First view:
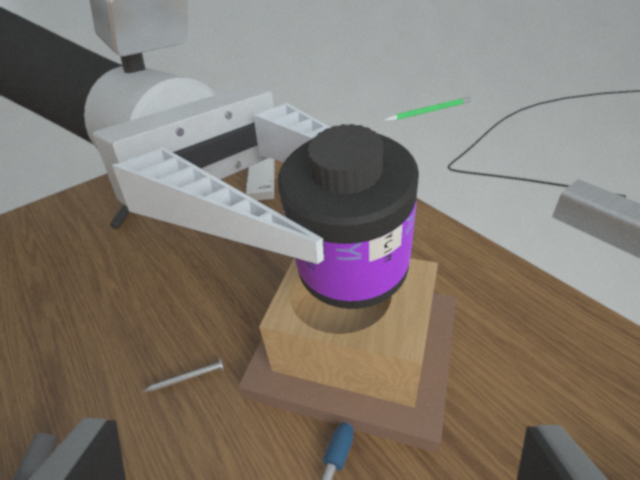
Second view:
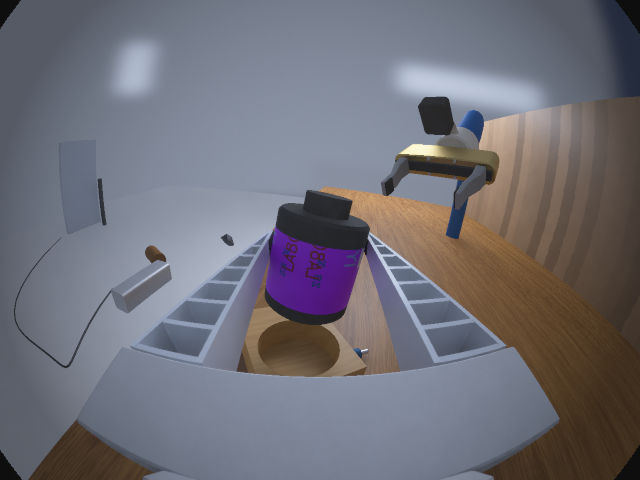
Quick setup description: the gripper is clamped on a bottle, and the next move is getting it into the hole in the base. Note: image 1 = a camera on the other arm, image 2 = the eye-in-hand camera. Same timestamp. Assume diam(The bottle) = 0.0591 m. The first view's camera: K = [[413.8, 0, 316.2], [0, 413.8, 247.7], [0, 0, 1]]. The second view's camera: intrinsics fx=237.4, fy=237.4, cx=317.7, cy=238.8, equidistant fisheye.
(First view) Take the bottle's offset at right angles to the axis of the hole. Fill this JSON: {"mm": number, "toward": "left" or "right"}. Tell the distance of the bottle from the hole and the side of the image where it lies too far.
{"mm": 8, "toward": "right"}
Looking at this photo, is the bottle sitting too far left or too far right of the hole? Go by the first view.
It's sitting too far right.
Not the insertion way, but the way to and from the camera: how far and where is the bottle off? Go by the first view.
10 mm too close to the camera
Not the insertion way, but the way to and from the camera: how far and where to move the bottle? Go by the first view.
10 mm farther from the camera
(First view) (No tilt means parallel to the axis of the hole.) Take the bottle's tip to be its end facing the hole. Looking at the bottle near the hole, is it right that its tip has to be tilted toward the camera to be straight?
Yes
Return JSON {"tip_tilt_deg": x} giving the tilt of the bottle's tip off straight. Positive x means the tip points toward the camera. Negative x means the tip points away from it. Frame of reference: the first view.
{"tip_tilt_deg": -7.9}
